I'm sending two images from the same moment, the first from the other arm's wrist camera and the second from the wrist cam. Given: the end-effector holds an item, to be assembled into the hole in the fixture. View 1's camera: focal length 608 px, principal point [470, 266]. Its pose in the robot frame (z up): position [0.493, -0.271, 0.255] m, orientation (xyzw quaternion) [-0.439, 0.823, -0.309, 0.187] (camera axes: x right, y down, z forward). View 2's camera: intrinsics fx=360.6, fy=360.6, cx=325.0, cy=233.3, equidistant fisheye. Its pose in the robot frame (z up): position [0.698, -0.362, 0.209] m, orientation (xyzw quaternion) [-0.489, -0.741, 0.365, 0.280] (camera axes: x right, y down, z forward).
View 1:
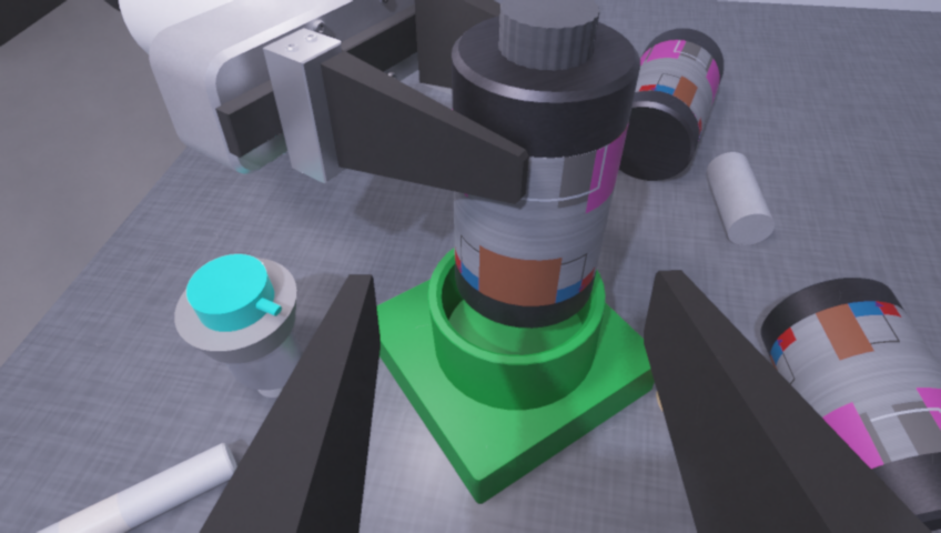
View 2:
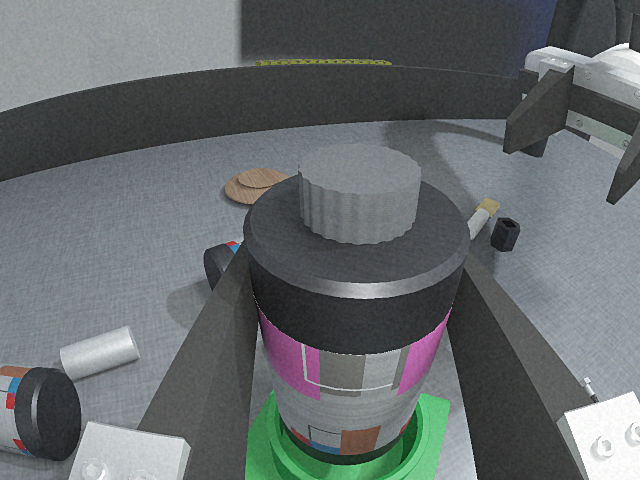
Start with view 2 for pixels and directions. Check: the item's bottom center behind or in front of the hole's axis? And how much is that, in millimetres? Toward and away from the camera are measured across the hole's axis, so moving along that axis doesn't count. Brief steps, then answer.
View 2: bottom at [345, 407], hole at [350, 416]
View 1: bottom at [523, 278], hole at [515, 289]
Let g be the gap along the axis, d the offset away from view 2's camera, and s the offset to the right in view 2
s ≈ -3.1 mm
In view 2 it looks 3.4 mm out along the axis: 0.45 g + 0.89 d + 0.02 s = 3.4
In view 1 it looks 4.7 mm out along the axis: 0.64 g - 0.55 d - 0.54 s = 4.7
Solving: g = 5.6 mm, d = 1.0 mm
Answer: 1.0 mm behind
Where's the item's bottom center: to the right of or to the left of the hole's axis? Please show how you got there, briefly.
Bottom at [345, 407], hole at [350, 416]
Gap along the axis ≈ 5.5 mm
Pushed straight in, it lands at [343, 412]
Its miss has a component of 7.1 px to the left
Scale that way ≈ 2.24 px/mm
Offset = 7.1 / 2.24 = 3.2 mm
Answer: left
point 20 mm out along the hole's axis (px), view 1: [516, 256]
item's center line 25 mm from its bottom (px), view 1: [527, 233]
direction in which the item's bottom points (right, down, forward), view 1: [-0.01, 0.71, 0.71]
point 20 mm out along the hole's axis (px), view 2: [355, 395]
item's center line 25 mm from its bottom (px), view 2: [347, 377]
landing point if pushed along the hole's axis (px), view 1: [523, 287]
